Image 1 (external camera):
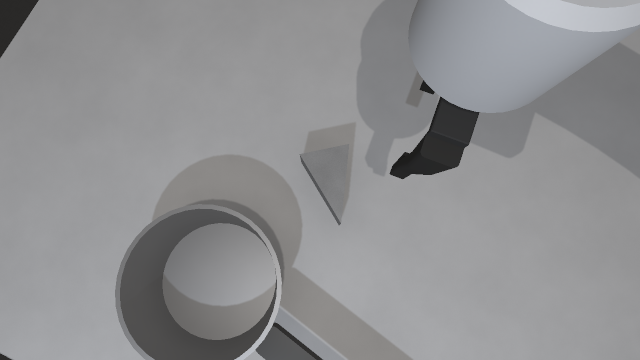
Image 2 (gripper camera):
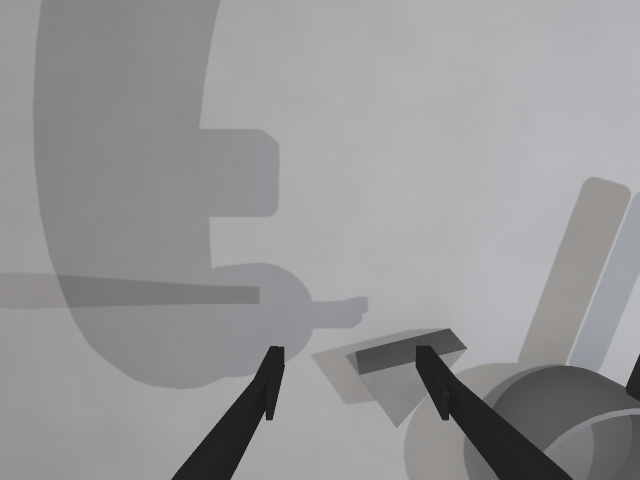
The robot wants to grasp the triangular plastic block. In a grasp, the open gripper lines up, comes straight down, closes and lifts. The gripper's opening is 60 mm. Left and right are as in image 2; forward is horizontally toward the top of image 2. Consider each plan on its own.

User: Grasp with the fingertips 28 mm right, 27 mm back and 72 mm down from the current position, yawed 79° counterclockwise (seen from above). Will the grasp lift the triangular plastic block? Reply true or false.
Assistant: false

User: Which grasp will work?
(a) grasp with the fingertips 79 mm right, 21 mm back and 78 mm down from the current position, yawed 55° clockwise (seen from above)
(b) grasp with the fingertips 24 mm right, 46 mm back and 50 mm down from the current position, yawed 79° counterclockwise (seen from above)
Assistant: (a)

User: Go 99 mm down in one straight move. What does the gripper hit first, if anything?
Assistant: The table
